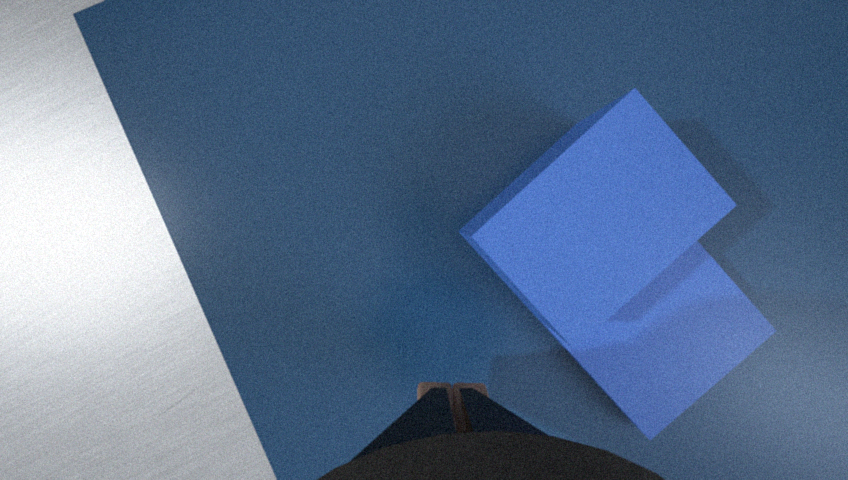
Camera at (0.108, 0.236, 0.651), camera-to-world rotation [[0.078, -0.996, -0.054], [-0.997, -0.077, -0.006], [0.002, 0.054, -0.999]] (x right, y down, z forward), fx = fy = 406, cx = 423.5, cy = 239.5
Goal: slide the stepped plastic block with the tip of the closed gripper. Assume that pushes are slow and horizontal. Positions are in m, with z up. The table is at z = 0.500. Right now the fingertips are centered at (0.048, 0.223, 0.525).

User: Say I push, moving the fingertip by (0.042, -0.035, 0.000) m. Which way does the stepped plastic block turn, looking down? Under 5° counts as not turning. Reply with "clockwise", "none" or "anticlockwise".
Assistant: none

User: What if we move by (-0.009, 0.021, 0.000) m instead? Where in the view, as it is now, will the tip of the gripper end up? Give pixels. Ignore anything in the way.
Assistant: (383, 433)

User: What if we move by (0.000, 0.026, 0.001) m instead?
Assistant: (368, 404)

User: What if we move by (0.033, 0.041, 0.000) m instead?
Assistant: (328, 296)
